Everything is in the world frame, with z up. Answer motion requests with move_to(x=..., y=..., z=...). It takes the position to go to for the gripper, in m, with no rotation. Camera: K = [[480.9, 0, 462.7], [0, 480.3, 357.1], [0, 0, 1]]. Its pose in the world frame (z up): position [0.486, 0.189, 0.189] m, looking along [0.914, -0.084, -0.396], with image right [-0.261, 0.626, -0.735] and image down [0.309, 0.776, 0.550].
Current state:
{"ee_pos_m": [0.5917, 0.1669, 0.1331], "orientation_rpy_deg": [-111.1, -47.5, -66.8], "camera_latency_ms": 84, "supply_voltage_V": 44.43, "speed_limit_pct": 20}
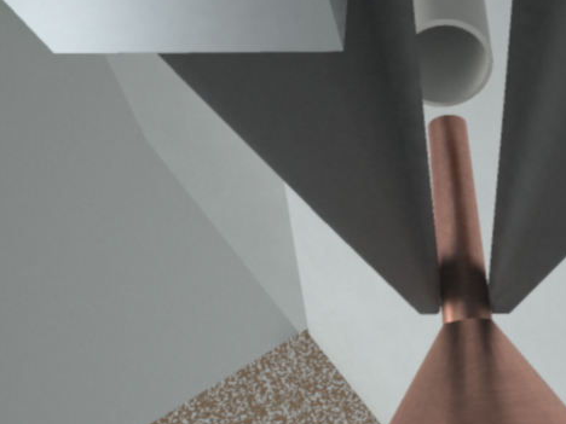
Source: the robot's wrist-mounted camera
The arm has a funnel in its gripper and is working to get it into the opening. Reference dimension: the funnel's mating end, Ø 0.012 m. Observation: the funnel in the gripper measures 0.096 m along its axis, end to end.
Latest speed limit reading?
20%
